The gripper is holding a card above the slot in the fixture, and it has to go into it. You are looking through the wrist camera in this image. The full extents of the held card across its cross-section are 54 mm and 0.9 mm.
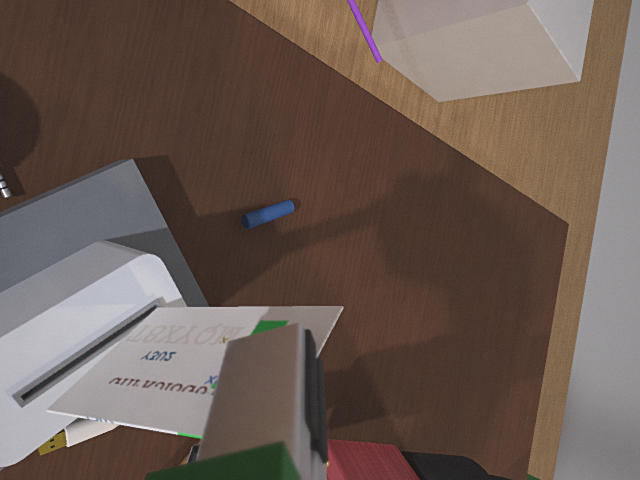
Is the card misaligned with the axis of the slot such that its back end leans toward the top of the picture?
Yes
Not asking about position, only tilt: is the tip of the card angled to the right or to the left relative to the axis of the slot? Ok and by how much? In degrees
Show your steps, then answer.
Tip at (109, 352)
50 mm back along its center line: (213, 359)
If it were straight, that would be at (167, 402)
The difference has a component of 54.5 px to the right
At about 3.22 px/mm, that's 54.5 / 3.22 = 16.9 mm
Its back end leans asin(16.9 / 50) = 20° that way, so its tip points to the left
Answer: Left, 20°
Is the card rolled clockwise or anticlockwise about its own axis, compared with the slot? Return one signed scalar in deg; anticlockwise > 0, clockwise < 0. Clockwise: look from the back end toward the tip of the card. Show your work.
Across its tip, its midline runs from (50, 407) to (155, 310)
Matched to the slot, that would run from (51, 408) to (154, 309)
So it's rolled about 1° clockwise
Answer: -1
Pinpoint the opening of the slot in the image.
(96, 348)
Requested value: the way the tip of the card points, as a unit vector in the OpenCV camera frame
[-0.89, 0.08, 0.46]
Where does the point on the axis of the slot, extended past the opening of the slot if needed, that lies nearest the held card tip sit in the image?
(105, 355)
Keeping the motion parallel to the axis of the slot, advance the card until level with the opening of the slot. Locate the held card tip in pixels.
(100, 345)
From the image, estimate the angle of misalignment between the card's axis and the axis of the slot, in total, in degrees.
21°
